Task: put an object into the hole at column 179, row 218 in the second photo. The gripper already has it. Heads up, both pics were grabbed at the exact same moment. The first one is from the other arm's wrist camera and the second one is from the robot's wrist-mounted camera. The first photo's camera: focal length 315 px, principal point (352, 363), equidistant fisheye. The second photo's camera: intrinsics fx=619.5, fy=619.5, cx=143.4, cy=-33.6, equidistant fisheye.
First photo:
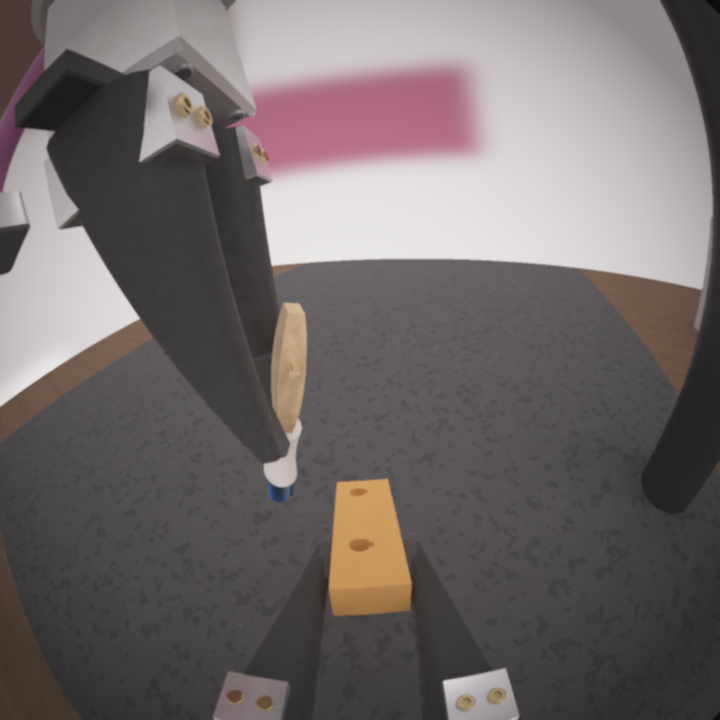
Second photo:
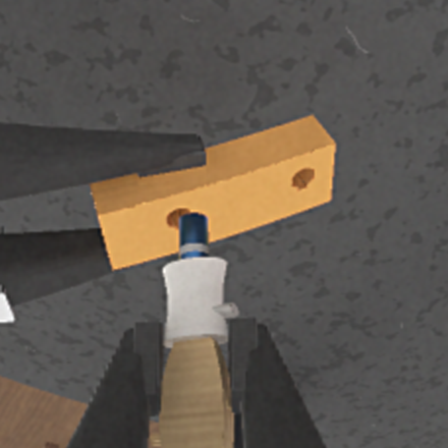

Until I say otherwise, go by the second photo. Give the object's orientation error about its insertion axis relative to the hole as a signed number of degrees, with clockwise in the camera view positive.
-19°

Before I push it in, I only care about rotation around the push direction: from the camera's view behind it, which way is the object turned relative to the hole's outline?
Counterclockwise

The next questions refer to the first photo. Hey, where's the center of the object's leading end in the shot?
(279, 494)

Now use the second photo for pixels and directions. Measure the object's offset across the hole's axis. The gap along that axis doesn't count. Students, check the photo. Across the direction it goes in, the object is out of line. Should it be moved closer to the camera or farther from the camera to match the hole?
Farther

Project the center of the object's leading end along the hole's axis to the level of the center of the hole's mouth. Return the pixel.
(164, 155)

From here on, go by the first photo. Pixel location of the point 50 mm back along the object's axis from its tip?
(286, 372)

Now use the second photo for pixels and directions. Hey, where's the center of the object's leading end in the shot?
(193, 218)

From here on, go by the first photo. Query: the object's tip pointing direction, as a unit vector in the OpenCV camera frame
[-0.17, 0.89, 0.42]

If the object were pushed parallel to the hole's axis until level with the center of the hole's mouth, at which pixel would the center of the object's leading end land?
(289, 548)

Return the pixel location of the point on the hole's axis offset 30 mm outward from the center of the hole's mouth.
(355, 480)

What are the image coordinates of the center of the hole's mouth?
(359, 544)

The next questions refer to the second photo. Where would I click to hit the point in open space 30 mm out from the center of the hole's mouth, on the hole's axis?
(211, 291)

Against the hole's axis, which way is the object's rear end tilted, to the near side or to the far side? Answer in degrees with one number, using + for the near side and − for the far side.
-11

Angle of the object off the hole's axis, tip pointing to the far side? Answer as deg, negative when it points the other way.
-11

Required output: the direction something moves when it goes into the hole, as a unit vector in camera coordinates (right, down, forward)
[-0.25, -0.38, 0.89]

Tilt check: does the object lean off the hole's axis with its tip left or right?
right

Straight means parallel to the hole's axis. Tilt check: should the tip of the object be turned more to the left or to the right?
left

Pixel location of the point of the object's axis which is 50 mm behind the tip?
(196, 414)
